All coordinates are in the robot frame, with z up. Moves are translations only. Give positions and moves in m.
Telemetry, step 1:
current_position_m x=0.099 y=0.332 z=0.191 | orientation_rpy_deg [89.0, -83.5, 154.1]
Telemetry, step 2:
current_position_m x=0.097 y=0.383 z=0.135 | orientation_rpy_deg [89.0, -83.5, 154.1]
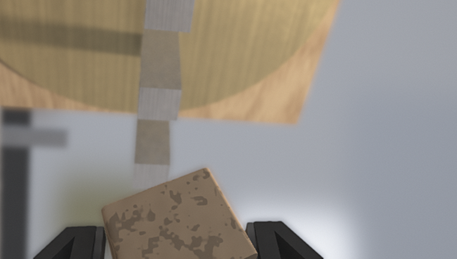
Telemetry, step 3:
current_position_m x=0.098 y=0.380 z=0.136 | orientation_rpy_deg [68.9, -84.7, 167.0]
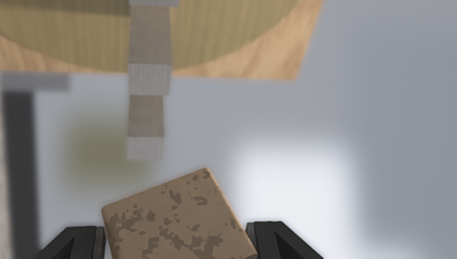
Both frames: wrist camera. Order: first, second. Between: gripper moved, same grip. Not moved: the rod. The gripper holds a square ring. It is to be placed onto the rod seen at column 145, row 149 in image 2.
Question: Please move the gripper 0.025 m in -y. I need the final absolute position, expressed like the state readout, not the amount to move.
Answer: x=0.098 y=0.355 z=0.136
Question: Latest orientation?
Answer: [68.9, -84.7, 167.0]
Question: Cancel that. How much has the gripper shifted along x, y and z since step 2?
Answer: x=0.001 y=-0.003 z=0.001
